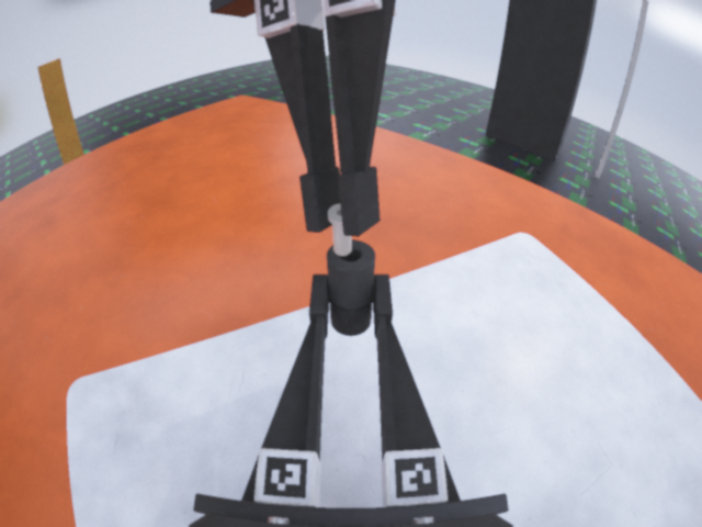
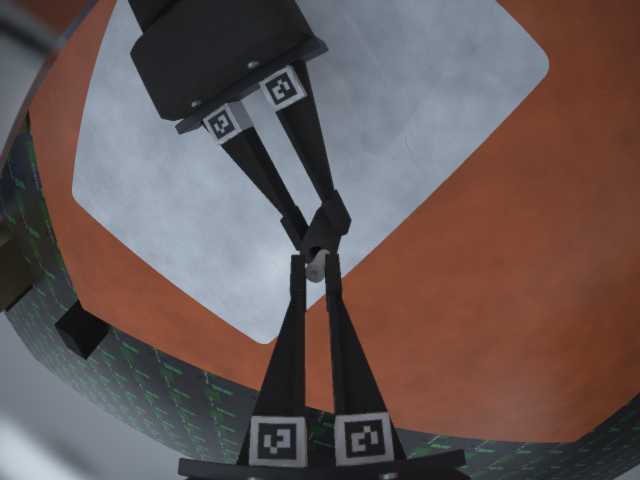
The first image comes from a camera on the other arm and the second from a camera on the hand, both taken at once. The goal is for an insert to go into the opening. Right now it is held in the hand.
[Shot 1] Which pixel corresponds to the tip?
[342, 248]

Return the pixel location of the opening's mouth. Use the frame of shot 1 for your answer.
[350, 253]

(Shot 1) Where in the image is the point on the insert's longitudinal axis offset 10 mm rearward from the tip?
[342, 230]

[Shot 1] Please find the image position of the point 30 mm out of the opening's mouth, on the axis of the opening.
[350, 184]

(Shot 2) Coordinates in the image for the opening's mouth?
[317, 253]

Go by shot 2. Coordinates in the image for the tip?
[324, 255]

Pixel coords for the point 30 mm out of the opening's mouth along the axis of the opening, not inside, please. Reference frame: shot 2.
[303, 291]

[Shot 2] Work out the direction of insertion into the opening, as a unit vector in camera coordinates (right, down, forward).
[0.19, -0.51, 0.84]

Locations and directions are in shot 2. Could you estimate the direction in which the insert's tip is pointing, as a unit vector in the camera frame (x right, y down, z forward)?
[0.25, -0.38, 0.89]

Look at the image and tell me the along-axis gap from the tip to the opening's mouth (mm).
1

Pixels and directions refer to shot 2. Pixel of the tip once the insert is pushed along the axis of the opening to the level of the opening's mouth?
[324, 254]

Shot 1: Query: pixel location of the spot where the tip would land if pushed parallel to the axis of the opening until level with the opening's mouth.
[342, 250]

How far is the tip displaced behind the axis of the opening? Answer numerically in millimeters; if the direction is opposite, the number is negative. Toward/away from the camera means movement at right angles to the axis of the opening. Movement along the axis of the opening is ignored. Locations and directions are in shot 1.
2

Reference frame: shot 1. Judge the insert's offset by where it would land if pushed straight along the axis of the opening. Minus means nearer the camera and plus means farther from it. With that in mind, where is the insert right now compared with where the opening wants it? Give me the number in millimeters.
+2 mm

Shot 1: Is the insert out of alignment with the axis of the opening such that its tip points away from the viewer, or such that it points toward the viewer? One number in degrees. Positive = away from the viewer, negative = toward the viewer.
8.4

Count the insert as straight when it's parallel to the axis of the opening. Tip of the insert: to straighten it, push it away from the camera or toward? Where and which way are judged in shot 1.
Toward

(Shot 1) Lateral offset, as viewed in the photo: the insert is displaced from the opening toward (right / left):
Left

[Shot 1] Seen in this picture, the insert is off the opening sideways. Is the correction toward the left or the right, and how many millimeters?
Toward the right, 3 mm

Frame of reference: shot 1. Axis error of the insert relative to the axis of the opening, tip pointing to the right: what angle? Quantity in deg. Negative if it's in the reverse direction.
0.4
